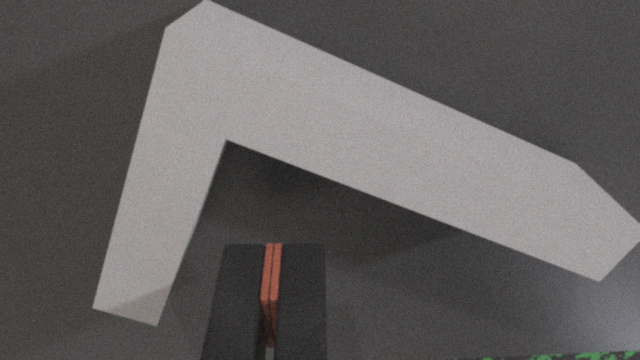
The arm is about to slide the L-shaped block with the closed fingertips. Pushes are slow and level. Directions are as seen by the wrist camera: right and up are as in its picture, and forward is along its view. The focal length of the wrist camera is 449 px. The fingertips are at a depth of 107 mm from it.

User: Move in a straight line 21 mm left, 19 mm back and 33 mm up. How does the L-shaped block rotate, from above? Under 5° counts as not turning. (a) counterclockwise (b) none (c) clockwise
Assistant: c

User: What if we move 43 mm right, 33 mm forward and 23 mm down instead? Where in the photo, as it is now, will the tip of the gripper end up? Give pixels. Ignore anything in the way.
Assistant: (424, 320)
